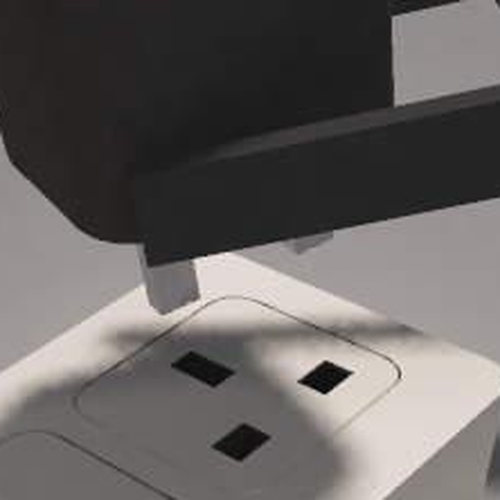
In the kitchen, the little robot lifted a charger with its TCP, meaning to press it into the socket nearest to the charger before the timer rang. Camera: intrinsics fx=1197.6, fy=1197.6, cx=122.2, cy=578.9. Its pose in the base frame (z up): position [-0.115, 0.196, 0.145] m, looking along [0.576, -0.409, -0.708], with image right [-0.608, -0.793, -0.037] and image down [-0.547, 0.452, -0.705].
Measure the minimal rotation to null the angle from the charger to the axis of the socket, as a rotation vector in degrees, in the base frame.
[8, -5, 0]
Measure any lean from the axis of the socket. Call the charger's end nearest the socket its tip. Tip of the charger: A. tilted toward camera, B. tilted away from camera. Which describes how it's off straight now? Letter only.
B
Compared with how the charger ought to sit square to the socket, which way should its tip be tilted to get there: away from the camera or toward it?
Toward it
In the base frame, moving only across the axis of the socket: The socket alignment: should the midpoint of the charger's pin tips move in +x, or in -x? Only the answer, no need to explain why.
-x
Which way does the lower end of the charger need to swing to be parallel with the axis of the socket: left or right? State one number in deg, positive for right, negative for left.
-9
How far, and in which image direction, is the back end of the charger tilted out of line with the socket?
9° to the left
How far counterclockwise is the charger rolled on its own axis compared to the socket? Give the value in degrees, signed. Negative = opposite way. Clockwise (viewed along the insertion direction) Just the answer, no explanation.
-22
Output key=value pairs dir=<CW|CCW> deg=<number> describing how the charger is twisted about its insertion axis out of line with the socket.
dir=CW deg=22
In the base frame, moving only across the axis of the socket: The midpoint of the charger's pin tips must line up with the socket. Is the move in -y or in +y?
-y
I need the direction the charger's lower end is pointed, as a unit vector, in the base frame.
[-0.08, -0.14, -0.99]
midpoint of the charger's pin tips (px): [210, 246]
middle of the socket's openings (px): [238, 386]
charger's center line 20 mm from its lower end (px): [189, 119]
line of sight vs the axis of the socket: 54°
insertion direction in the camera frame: [0.04, 0.71, 0.71]
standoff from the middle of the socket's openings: 25 mm
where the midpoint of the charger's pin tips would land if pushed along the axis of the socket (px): [208, 384]
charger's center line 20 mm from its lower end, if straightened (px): [213, 115]
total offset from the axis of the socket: 5 mm
